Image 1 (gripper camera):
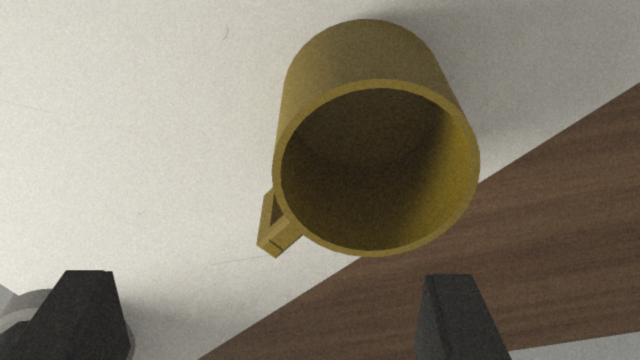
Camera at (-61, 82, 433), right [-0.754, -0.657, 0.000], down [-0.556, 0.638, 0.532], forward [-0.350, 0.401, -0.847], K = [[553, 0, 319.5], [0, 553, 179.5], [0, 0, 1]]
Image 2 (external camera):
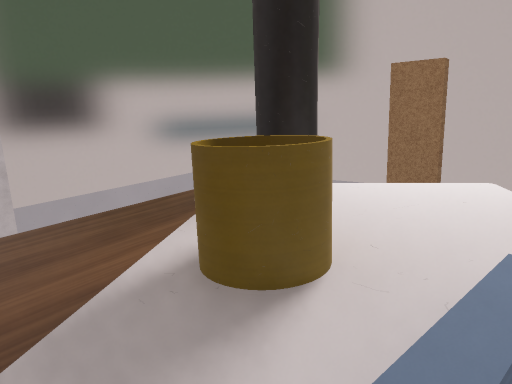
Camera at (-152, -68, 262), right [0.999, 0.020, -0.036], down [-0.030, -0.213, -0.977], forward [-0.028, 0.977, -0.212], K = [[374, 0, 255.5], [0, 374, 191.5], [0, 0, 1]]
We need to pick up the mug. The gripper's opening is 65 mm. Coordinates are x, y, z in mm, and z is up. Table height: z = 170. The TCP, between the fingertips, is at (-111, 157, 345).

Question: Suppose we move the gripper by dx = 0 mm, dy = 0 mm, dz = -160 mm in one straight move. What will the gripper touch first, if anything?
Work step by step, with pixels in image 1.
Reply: Path of the gripper's tip: (271, 311) to (296, 59)
Height above the table: 175 mm to 15 mm
After 100 mm, a finger hits the mug at (388, 87).
Answer: The mug
